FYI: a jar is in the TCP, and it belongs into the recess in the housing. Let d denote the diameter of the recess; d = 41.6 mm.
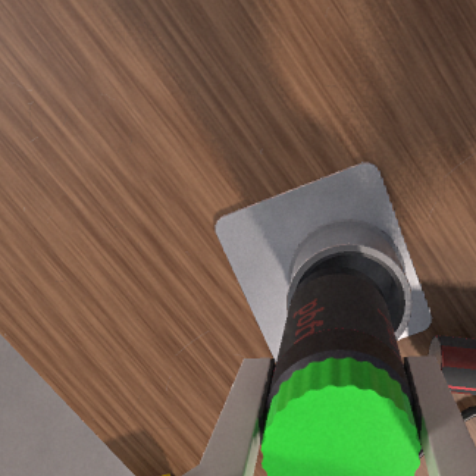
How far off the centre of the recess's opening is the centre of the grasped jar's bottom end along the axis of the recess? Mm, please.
0.2 mm
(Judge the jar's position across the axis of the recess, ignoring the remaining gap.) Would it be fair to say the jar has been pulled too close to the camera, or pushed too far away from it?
pushed
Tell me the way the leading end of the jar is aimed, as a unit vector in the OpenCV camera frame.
[0.00, -0.24, 0.97]
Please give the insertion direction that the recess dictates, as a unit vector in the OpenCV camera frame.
[0.00, -0.24, 0.97]
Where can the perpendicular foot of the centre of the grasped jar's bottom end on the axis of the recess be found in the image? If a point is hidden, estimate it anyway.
[349, 304]
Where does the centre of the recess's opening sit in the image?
[349, 304]
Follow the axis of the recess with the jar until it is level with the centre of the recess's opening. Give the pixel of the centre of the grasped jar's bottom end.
[338, 311]
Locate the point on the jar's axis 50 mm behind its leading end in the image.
[339, 381]
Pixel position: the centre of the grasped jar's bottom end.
[338, 311]
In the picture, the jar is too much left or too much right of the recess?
Too much left
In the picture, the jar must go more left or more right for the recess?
More right
